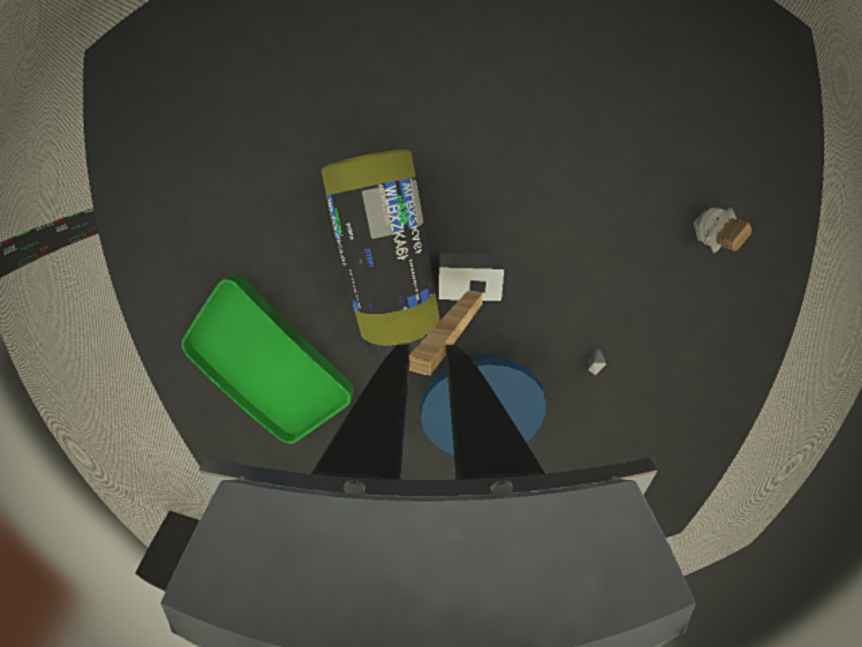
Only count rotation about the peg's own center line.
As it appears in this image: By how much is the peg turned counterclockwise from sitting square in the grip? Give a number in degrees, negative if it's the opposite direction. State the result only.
0
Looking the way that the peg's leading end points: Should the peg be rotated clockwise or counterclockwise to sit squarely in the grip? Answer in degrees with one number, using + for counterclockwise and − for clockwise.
0
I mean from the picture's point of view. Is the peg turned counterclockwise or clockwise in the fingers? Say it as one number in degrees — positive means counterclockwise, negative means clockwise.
0
